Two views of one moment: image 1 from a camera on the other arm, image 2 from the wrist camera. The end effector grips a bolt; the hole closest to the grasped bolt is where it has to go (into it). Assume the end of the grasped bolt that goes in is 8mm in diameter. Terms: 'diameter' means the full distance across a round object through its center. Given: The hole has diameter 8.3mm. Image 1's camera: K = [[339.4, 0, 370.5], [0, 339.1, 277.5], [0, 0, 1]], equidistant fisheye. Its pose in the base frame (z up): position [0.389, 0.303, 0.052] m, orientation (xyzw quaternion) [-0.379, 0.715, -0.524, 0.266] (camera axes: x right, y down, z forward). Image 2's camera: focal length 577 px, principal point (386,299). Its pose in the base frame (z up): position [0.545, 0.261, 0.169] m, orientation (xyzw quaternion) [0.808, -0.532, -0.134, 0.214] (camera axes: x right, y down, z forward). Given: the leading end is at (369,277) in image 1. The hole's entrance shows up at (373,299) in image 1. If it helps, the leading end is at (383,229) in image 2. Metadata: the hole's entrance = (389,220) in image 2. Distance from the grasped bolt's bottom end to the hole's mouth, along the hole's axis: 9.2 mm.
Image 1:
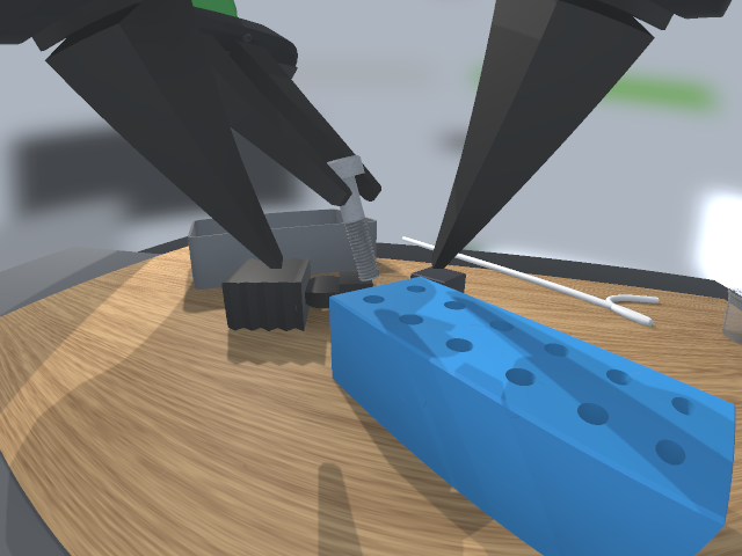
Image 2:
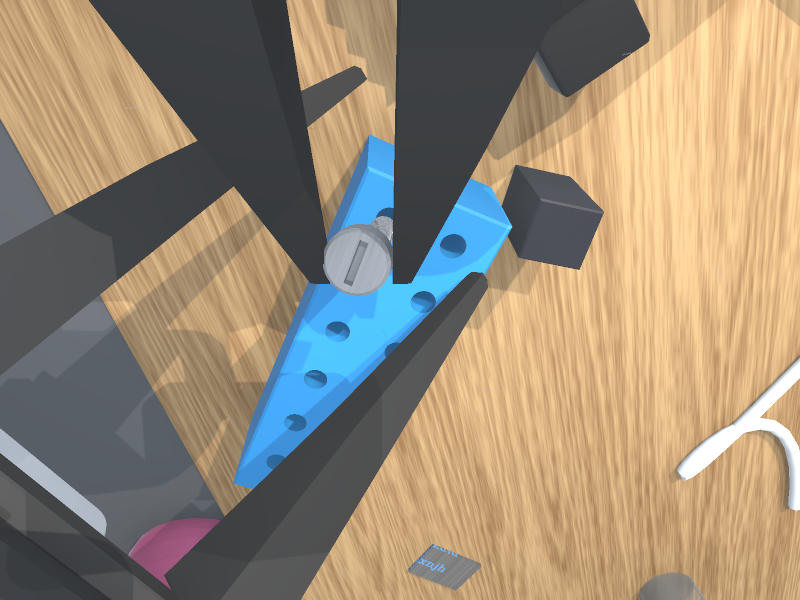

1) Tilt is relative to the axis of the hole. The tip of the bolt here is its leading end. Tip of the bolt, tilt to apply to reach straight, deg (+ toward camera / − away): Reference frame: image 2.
13°
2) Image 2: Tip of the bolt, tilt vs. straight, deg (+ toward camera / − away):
-13°
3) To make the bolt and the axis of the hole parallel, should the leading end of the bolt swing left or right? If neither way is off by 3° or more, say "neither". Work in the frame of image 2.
left
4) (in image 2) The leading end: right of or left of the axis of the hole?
left
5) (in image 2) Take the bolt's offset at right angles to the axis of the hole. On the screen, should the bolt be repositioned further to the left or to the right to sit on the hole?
It should be repositioned further to the right.
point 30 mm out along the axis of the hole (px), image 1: (375,220)
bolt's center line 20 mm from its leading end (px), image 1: (356,225)
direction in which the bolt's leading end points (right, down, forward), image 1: [0.24, 0.92, 0.31]
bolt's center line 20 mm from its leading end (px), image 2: (372,242)
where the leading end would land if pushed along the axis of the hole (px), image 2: (383,217)
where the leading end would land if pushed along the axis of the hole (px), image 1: (369,300)
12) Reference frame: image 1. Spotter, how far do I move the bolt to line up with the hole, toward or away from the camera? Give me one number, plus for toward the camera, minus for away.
-1.0 mm
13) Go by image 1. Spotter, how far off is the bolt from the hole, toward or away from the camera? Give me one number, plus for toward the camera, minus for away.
+1.0 mm
